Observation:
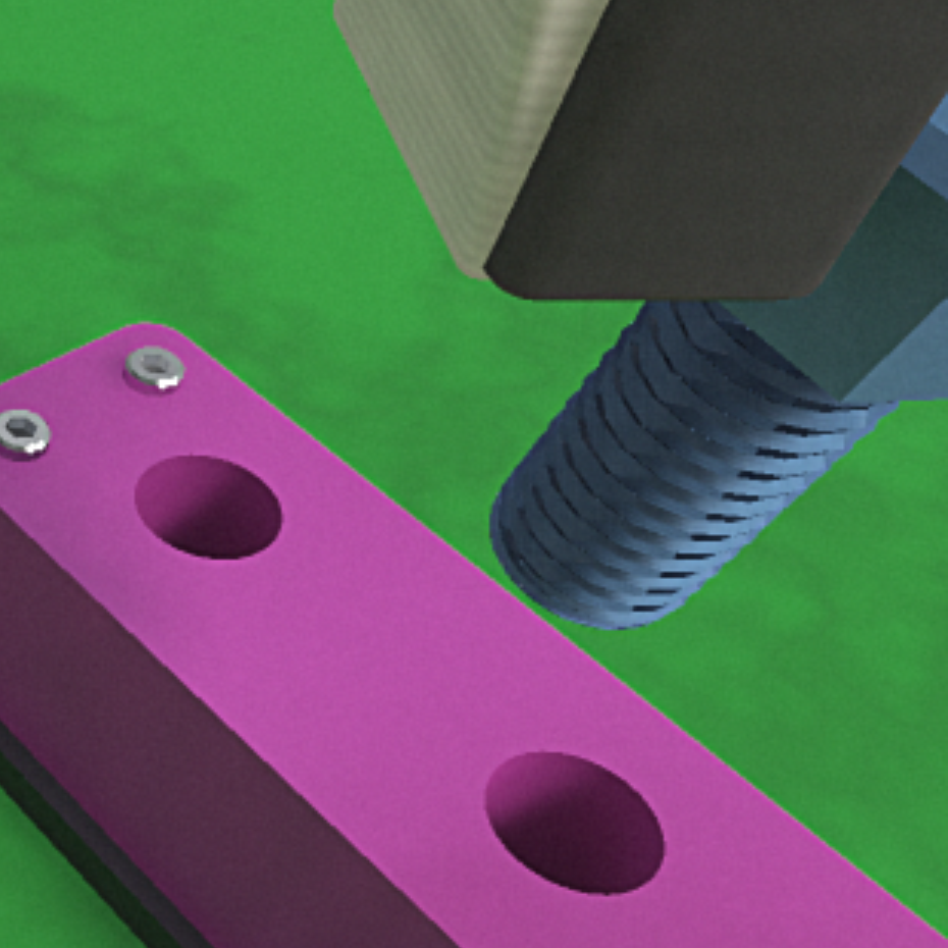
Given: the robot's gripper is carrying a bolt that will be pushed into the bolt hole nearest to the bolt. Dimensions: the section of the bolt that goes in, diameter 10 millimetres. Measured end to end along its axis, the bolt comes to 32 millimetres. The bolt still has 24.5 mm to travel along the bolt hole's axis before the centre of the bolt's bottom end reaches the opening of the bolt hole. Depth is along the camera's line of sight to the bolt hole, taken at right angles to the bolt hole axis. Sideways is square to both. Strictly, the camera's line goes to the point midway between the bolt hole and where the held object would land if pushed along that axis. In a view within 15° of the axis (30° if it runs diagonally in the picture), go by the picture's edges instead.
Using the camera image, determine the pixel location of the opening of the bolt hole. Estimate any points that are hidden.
(573,821)
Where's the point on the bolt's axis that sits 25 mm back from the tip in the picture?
(912,194)
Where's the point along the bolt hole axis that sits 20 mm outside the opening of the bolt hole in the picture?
(734,608)
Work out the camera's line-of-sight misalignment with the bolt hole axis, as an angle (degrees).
43°
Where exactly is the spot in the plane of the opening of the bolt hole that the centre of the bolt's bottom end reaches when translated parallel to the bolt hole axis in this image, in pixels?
(416,818)
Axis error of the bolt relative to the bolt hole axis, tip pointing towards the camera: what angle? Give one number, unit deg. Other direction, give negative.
-8
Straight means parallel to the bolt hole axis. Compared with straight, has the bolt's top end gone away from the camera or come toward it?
Toward
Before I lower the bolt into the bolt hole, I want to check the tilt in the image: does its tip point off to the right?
No
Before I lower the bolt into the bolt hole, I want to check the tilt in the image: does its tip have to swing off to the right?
Yes
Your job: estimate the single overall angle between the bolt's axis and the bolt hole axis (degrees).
11°
